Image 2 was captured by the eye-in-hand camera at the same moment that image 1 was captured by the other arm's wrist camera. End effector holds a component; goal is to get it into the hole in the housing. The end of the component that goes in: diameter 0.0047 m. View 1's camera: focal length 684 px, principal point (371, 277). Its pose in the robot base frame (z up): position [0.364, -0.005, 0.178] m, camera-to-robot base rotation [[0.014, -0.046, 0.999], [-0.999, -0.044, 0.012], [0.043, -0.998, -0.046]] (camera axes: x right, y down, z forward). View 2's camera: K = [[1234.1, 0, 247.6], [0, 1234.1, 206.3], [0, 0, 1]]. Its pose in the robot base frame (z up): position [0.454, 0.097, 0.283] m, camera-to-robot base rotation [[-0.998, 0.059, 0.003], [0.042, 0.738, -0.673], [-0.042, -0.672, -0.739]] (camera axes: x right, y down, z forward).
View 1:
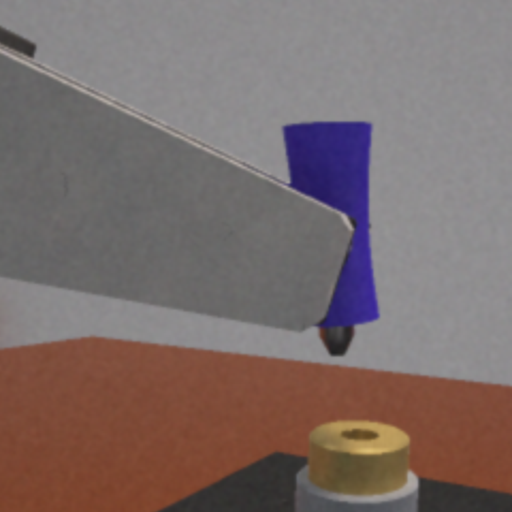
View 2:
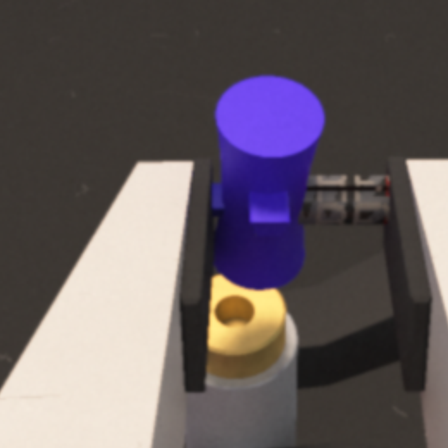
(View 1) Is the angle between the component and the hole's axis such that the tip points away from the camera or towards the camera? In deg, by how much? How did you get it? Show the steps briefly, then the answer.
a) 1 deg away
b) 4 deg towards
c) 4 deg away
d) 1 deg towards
If it were straight, the component would be seen about 80° from end-on
It's seen about 76° from end-on
Its back end leans 80 - 76 = 4° towards the camera, so its tip points away from the camera
Final answer: c
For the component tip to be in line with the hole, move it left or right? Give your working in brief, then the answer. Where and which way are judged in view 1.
Tip at (337, 354), hole at (359, 434)
Gap along the axis ≈ 11.4 mm
Pushed straight in, it lands at (333, 439)
Its miss has a component of 25.6 px left
Scale that way ≈ 7.4 px/mm
Offset = 25.6 / 7.4 = 3.5 mm
Final answer: right
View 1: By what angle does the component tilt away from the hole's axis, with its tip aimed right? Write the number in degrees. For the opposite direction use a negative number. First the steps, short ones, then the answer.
Tip at (337, 354)
20 mm back along its center line: (330, 202)
If it were straight, that would be at (344, 202)
The difference has a component of 13.8 px left
At about 7.75 px/mm, that's 13.8 / 7.75 = 1.8 mm
Its back end leans asin(1.8 / 20) = 5° that way, so its tip points right
Final answer: +5
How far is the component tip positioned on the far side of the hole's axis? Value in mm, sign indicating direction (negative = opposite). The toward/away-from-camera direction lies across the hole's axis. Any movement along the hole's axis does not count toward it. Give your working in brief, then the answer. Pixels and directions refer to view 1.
View 1: tip at (337, 354), hole at (359, 434)
View 2: tip at (255, 275), hole at (234, 311)
Let g be the gap along the axis, d the offset away from view 1's camera, and s the offset to the right in view 1
s ≈ -3.5 mm
In view 1 it looks 10.1 mm out along the axis: 0.96 g + 0.29 d + 0.01 s = 10.1
In view 2 it looks 2.9 mm across the axis (right is positive): -1.0 d - 0.03 s = 2.9
Solving: g = 11.4 mm, d = -2.8 mm
Final answer: -2.8
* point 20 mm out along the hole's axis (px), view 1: (366, 289)
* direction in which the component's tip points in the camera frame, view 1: [0.04, 0.99, 0.13]
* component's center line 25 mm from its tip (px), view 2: (267, 144)
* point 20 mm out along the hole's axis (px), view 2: (229, 209)
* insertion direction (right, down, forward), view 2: [0.02, 0.68, 0.74]
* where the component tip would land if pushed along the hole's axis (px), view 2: (257, 330)
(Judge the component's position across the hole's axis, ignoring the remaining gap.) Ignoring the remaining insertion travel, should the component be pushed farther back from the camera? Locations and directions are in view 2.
Yes.
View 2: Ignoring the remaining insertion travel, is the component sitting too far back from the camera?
No.
